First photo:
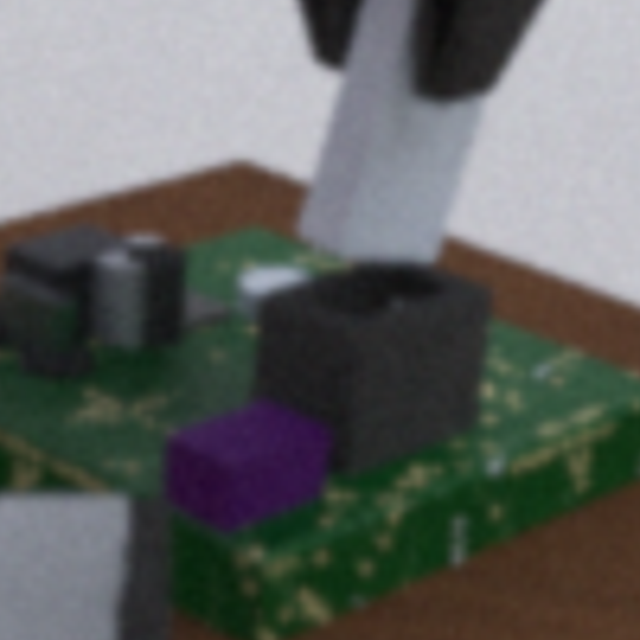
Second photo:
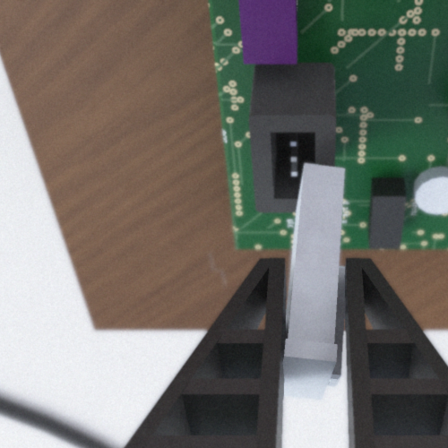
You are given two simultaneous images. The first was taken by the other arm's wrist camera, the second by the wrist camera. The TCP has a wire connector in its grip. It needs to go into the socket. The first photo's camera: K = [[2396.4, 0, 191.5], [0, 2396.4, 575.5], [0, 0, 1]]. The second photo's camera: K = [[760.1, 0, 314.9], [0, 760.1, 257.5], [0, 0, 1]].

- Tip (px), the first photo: (365, 250)
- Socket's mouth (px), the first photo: (378, 292)
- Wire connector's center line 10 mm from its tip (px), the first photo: (404, 125)
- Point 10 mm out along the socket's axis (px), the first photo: (391, 165)
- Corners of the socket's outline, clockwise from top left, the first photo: (301, 296), (397, 266), (452, 287), (356, 319)
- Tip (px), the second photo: (319, 188)
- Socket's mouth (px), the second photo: (293, 166)
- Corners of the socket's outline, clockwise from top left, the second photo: (270, 132), (315, 132), (315, 198), (273, 198)
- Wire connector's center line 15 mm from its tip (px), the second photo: (311, 291)
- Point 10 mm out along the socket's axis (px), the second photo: (292, 221)
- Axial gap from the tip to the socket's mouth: 1.9 mm
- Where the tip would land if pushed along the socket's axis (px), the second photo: (319, 179)
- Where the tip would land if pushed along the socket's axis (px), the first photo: (363, 273)

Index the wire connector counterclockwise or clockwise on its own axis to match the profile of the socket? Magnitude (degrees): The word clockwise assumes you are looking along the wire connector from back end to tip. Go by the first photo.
7.2° counterclockwise

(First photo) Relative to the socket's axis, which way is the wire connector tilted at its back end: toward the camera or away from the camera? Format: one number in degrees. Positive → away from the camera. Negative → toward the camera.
7.5

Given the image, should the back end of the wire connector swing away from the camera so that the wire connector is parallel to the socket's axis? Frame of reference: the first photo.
No

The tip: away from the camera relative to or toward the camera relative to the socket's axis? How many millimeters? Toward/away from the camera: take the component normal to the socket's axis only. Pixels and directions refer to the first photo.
3.7 mm away

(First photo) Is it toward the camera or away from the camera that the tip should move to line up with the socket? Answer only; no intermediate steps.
Toward

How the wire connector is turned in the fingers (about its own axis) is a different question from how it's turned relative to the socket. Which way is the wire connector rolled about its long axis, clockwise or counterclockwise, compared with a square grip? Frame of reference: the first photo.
Clockwise

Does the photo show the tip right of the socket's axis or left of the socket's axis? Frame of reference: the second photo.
Right

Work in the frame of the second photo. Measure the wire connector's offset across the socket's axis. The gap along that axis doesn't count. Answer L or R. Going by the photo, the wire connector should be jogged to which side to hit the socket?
L
